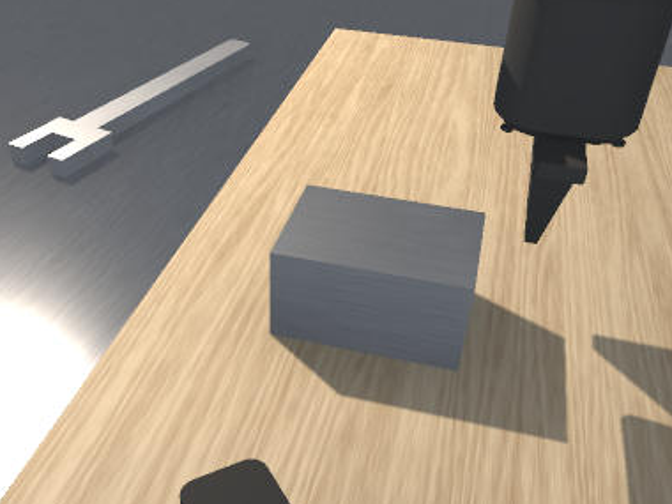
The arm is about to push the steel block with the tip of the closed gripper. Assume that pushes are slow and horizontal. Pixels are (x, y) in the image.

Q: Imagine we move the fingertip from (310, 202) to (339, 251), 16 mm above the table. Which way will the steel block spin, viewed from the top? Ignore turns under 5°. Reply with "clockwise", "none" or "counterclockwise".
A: counterclockwise
